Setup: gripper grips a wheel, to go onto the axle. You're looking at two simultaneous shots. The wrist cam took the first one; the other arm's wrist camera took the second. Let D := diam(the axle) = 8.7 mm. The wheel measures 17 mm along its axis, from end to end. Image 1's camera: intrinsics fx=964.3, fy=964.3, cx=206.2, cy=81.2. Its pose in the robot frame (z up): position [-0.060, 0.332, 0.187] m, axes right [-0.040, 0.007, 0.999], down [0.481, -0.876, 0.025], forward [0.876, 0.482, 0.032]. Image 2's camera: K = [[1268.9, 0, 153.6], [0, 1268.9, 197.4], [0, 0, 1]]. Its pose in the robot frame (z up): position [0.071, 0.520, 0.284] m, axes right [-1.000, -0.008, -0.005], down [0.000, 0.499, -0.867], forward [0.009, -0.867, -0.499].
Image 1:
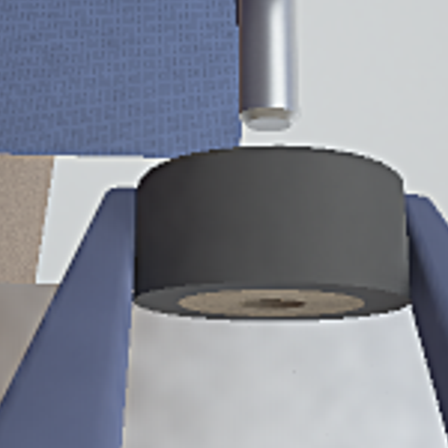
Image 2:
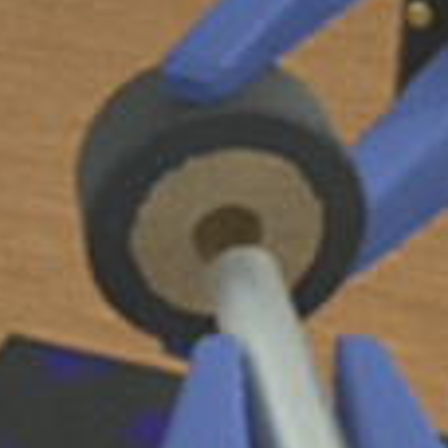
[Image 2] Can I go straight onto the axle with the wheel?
Yes. It's lined up and straight, so slide it straight on.
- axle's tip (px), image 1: (268, 125)
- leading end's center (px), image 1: (269, 182)
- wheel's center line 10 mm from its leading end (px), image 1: (270, 254)
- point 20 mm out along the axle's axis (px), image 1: (270, 267)
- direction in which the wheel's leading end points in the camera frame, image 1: [0.01, -0.93, 0.36]
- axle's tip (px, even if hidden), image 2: (239, 272)
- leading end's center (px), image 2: (228, 236)
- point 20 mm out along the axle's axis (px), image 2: (211, 191)
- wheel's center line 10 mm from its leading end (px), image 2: (214, 196)
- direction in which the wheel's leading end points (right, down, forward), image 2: [0.13, 0.49, -0.86]
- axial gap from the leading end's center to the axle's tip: 8.4 mm
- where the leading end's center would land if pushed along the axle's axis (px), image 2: (240, 272)
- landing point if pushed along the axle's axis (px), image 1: (269, 124)
